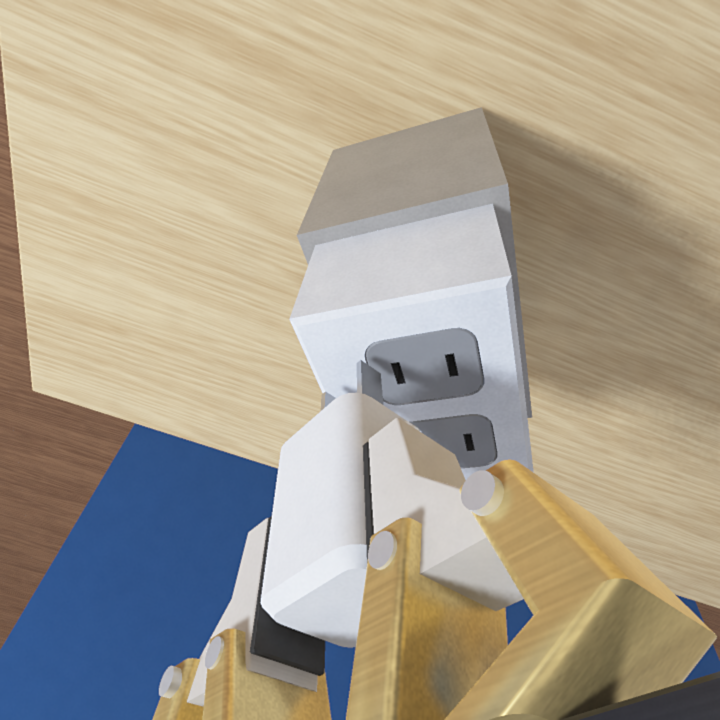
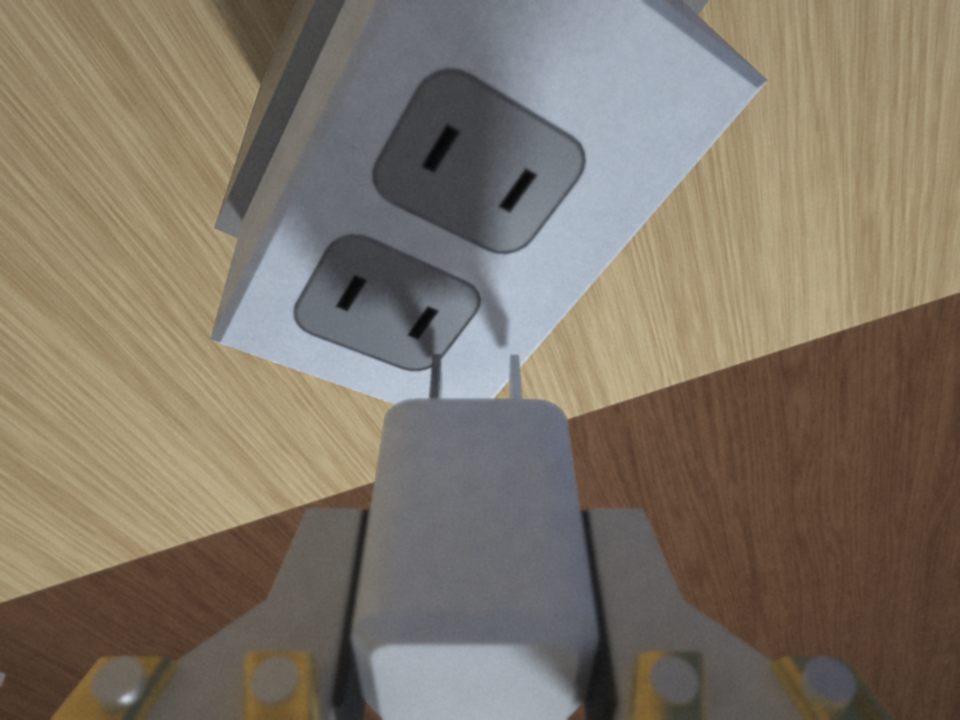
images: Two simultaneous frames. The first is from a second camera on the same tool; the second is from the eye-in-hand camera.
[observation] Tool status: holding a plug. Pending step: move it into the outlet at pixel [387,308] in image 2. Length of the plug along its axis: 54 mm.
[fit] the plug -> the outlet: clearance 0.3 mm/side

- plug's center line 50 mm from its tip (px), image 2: [475, 651]
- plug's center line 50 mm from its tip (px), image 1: [353, 585]
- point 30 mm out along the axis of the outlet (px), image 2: [390, 454]
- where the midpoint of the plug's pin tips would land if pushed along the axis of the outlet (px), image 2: [473, 354]
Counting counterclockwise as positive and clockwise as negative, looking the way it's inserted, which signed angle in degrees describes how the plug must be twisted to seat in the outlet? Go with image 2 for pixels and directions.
-32°
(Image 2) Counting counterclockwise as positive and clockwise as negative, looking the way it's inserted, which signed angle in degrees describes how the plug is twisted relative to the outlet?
32°
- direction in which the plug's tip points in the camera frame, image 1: [0.00, -0.62, 0.78]
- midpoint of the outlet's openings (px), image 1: [424, 369]
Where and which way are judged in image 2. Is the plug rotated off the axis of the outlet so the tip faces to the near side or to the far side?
far side
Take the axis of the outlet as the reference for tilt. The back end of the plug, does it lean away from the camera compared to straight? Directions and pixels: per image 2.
No
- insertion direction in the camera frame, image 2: [-0.11, -0.67, 0.73]
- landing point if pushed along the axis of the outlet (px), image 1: [352, 374]
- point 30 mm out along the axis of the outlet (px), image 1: [425, 471]
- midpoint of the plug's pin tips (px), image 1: [350, 383]
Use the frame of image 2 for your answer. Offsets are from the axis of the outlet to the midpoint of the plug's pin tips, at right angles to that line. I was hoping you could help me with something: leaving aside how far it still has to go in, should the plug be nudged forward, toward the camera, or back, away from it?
forward
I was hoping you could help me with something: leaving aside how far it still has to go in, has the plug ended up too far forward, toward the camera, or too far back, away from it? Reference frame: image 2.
back
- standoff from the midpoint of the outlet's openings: 3.3 mm
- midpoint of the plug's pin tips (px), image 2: [475, 367]
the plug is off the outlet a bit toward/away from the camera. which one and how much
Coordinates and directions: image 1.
away, 3.4 mm
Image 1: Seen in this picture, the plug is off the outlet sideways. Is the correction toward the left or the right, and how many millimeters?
Toward the right, 17.2 mm
